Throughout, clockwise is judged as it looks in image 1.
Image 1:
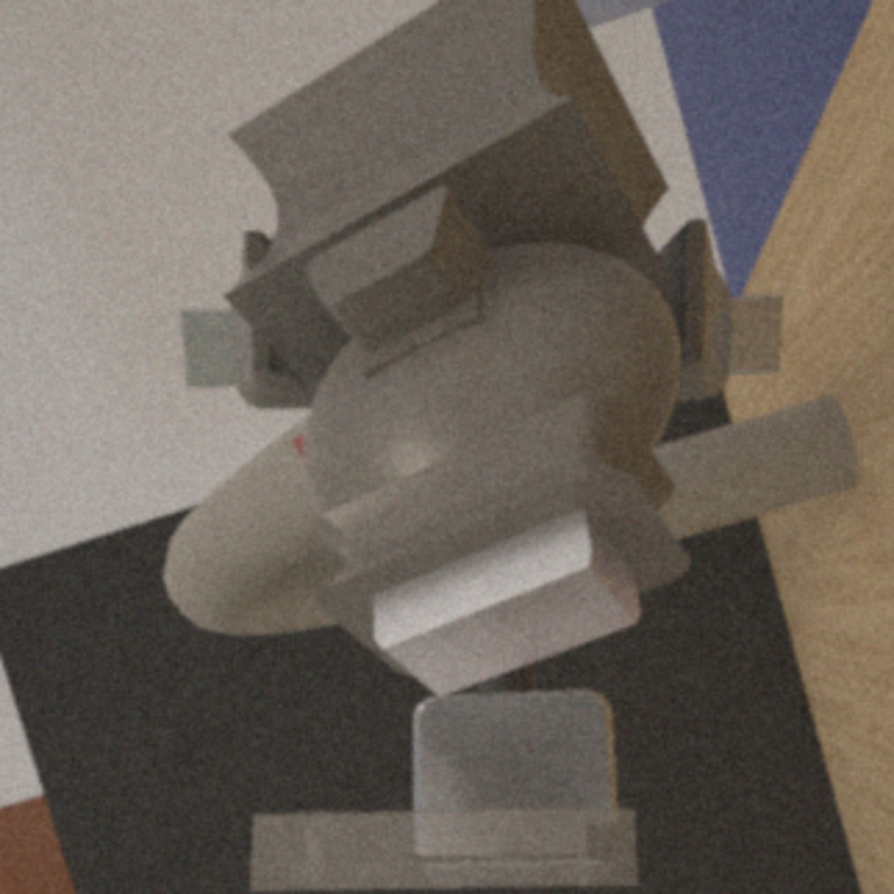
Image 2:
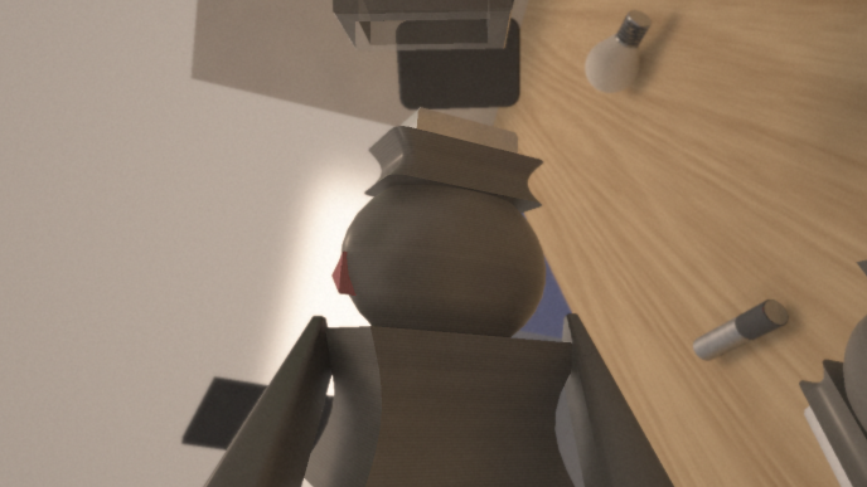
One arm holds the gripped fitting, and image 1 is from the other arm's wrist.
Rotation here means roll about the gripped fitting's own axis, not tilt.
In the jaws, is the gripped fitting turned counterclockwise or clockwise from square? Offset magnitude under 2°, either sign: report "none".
Counterclockwise
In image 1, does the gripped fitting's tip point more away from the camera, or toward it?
Toward
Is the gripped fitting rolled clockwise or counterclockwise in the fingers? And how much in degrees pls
Counterclockwise, 28°
